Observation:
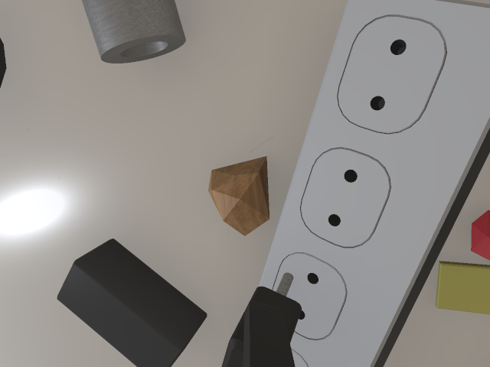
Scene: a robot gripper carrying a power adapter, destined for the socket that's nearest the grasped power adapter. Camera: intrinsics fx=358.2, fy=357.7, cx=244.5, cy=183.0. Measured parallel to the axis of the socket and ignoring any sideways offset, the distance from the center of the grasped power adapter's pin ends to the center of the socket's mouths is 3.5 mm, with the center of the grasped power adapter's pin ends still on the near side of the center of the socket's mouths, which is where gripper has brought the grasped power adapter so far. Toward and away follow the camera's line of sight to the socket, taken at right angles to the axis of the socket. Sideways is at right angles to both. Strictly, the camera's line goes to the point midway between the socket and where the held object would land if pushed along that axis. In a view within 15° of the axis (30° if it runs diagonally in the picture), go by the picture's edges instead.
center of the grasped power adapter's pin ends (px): (283, 291)
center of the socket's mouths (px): (306, 296)
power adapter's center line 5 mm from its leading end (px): (279, 299)
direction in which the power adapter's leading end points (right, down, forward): [0.38, -0.44, 0.82]
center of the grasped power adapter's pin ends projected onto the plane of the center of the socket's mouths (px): (286, 287)

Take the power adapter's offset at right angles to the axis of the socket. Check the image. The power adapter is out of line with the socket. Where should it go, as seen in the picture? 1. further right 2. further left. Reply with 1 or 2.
1

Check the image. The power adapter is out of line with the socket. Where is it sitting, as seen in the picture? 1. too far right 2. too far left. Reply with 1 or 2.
2

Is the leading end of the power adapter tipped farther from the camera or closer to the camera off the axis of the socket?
closer
